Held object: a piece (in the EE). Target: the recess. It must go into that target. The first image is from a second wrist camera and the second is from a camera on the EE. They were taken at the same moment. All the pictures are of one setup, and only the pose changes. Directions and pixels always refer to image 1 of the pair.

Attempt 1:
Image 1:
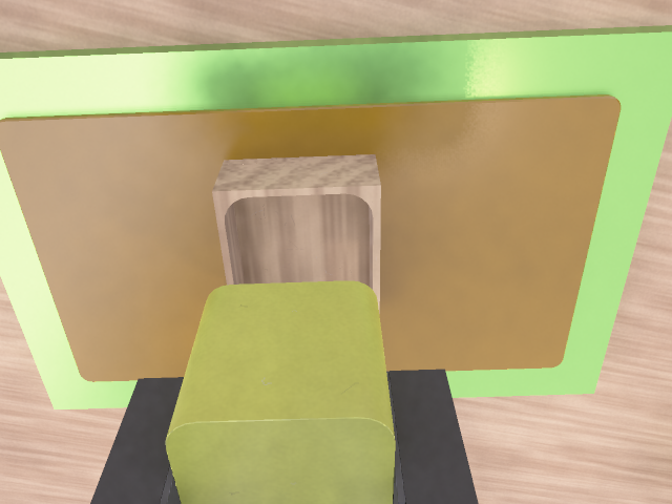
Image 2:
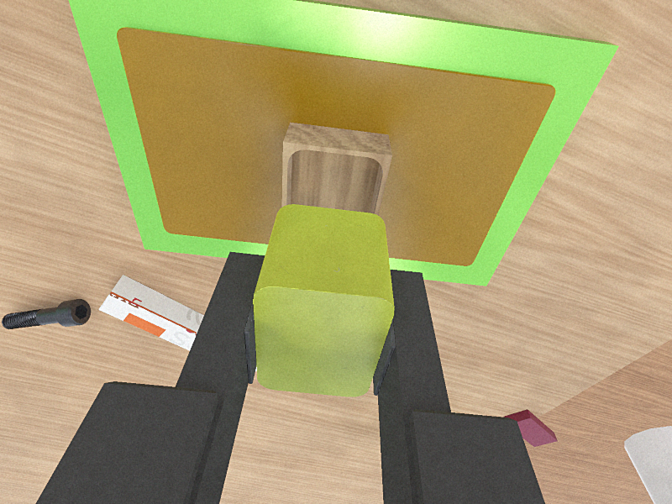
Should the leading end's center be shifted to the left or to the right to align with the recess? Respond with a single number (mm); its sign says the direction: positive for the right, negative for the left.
0

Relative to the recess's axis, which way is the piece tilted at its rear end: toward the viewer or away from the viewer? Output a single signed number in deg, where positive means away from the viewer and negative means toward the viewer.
0

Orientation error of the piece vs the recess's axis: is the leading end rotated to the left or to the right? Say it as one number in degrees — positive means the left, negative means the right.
0

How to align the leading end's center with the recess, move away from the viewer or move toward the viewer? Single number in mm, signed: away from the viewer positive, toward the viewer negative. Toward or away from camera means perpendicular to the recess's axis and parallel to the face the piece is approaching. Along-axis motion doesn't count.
0

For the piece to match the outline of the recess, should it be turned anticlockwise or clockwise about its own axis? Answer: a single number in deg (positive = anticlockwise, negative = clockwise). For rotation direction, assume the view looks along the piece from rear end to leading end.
0

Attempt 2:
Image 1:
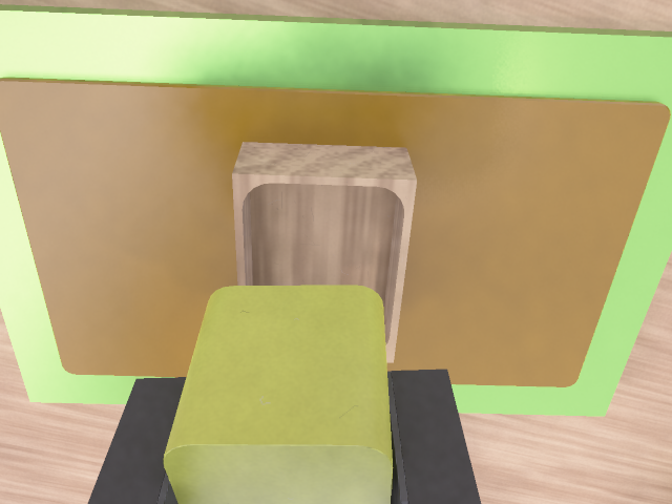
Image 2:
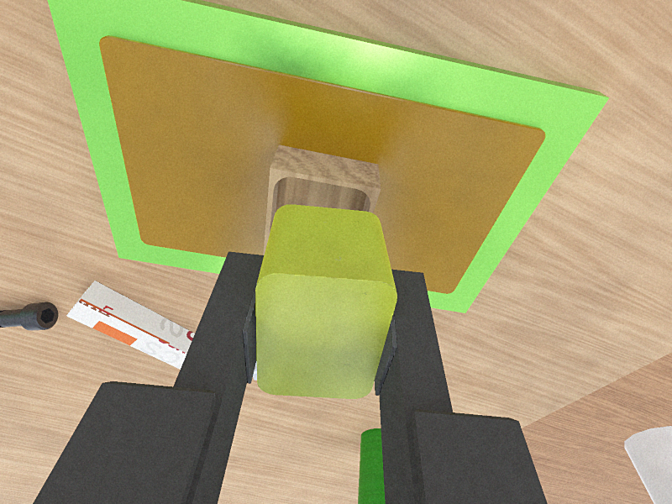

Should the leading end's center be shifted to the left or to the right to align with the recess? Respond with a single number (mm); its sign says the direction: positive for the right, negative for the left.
3

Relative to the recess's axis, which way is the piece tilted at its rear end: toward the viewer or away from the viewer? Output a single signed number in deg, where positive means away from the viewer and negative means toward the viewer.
7

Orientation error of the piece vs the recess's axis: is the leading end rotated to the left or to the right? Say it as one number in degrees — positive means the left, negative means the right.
-2

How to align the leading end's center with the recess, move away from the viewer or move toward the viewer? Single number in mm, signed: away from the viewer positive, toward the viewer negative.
-6

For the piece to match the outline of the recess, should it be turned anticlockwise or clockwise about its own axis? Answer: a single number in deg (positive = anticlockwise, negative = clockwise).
-4

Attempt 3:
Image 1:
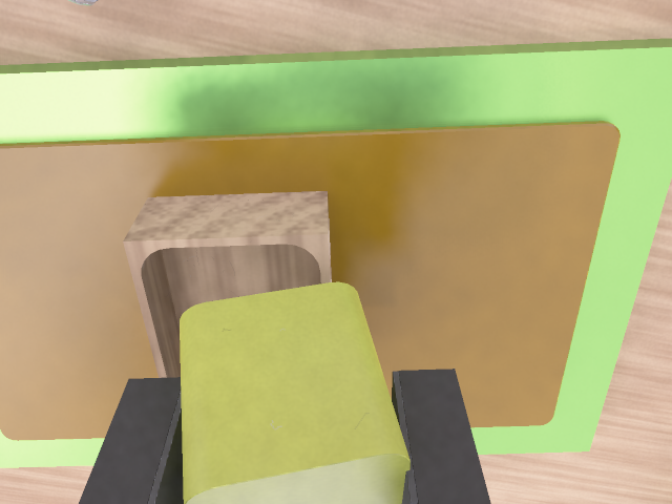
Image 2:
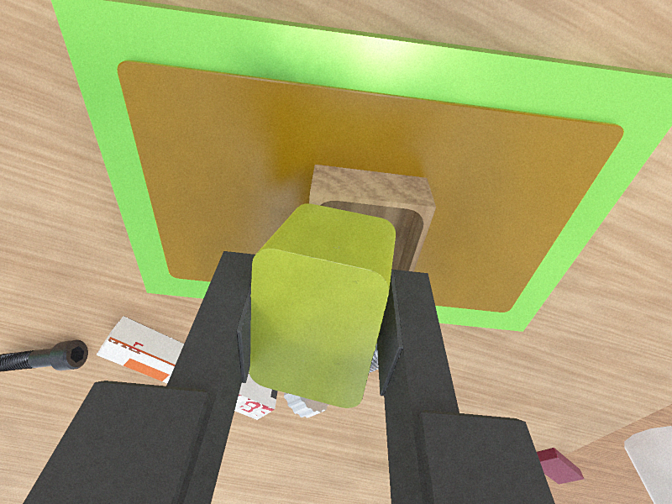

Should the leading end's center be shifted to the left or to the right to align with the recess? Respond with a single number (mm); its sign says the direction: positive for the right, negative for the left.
-8

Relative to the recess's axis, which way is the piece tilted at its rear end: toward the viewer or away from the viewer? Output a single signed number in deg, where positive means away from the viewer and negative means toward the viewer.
10

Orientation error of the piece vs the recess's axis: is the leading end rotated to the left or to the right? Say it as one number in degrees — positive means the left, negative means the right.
13

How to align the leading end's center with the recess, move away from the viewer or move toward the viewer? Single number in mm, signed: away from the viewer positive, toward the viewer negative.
1

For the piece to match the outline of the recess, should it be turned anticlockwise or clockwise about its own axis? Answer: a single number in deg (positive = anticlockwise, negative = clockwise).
0

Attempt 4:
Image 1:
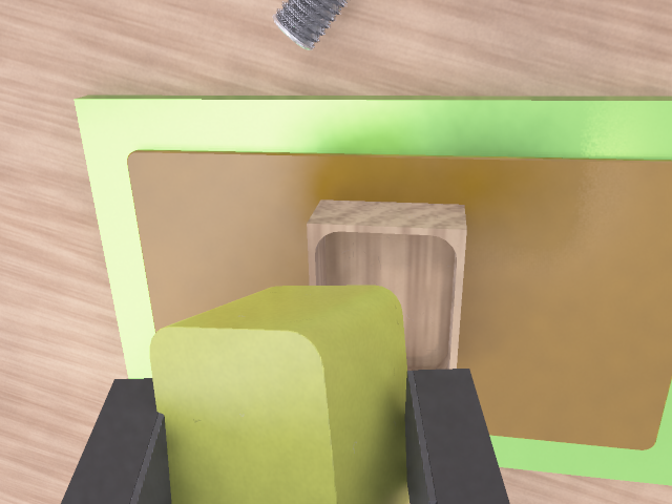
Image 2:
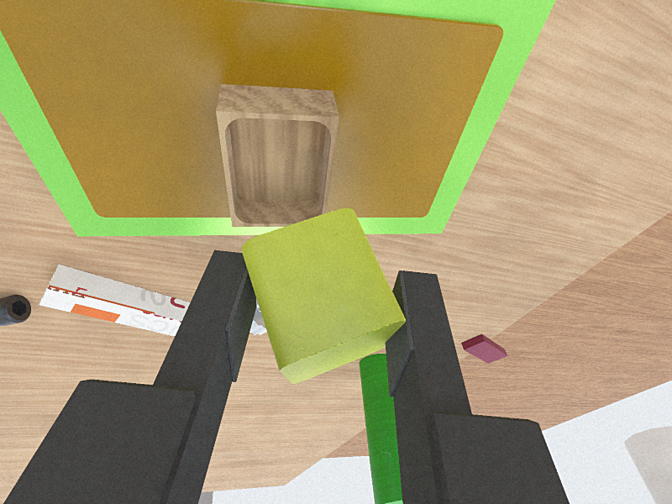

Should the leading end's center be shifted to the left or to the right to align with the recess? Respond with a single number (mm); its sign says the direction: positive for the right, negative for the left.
7

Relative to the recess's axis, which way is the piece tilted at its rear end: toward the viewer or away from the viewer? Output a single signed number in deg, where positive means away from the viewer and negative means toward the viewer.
-10

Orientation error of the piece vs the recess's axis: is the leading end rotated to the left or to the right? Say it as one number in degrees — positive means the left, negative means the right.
-19

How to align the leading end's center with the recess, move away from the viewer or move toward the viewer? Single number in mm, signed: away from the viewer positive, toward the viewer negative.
1

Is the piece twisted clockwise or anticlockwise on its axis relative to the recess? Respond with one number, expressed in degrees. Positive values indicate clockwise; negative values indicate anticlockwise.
-9

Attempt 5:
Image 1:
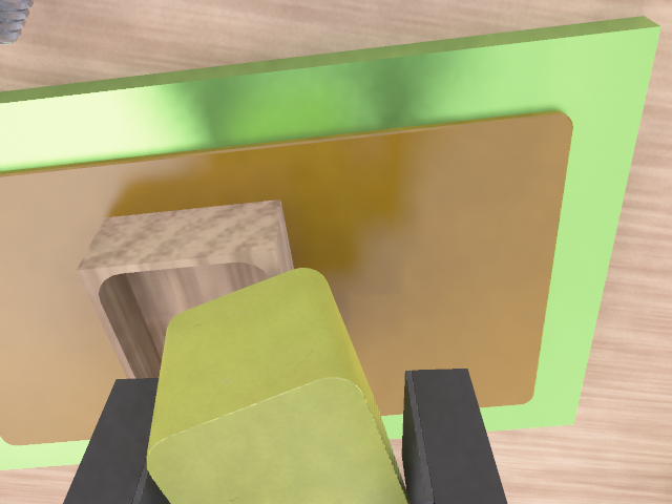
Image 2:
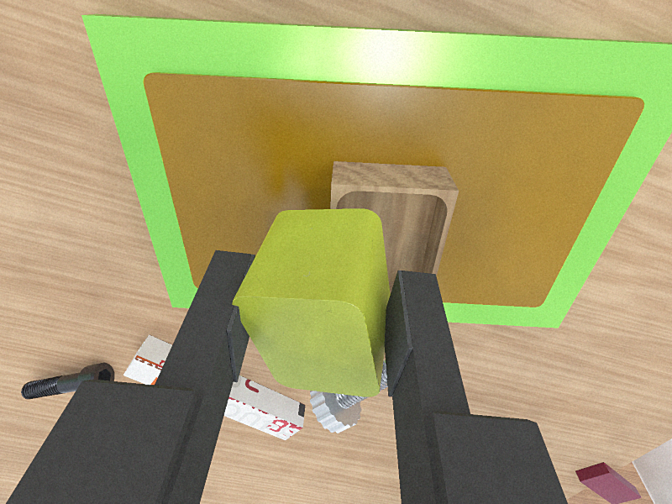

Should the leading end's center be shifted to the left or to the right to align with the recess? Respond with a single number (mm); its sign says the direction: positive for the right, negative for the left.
-15

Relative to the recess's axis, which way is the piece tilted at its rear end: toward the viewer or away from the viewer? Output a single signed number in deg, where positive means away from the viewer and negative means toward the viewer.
-12

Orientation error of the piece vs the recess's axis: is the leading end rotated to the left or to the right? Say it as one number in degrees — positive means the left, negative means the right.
6

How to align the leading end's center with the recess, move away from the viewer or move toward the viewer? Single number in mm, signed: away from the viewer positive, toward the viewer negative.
4

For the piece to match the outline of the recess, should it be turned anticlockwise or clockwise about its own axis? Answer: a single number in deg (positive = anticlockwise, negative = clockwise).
-12

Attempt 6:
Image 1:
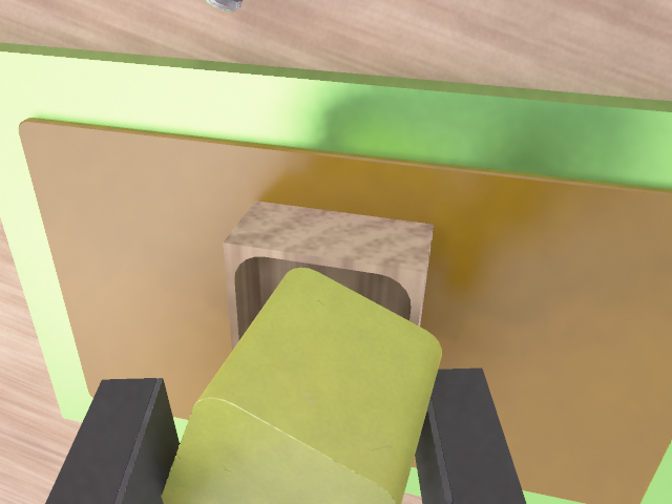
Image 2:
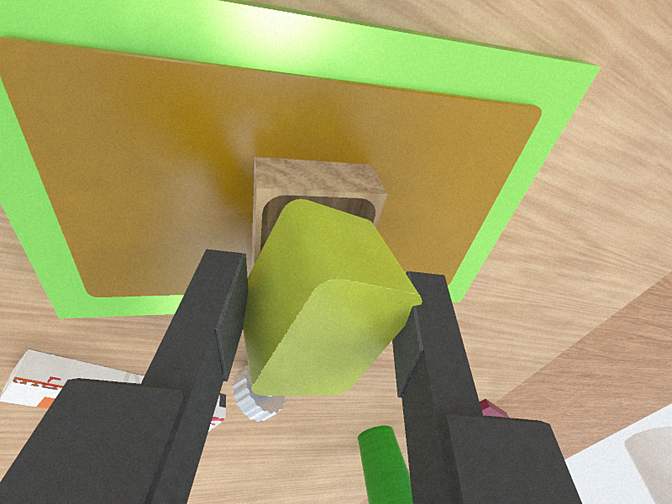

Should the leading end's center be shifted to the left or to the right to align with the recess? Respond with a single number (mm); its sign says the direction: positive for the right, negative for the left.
-3

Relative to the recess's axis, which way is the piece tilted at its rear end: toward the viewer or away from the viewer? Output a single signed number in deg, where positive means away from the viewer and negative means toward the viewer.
4

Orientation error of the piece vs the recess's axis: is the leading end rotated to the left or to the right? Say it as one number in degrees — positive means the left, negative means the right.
-5

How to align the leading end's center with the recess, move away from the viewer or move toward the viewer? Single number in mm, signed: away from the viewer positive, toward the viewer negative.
1

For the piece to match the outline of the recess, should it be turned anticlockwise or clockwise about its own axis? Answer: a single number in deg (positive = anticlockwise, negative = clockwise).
20
